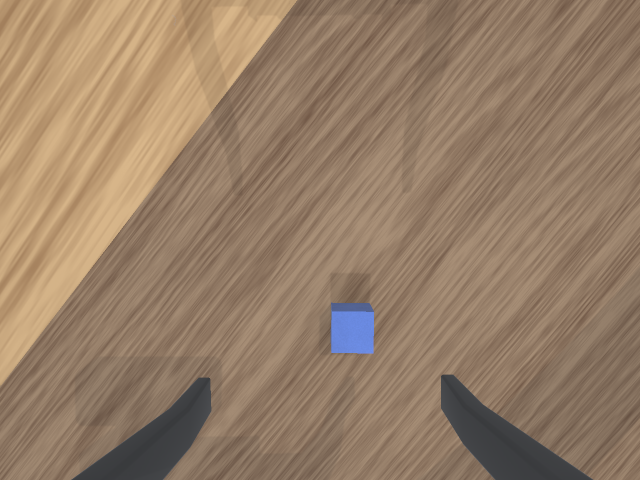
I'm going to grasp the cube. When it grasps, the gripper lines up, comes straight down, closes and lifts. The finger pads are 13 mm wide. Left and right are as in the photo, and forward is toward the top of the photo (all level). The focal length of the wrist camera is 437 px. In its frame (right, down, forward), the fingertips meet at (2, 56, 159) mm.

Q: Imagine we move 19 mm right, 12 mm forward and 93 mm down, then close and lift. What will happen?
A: It's held firmly, and lifts cleanly.
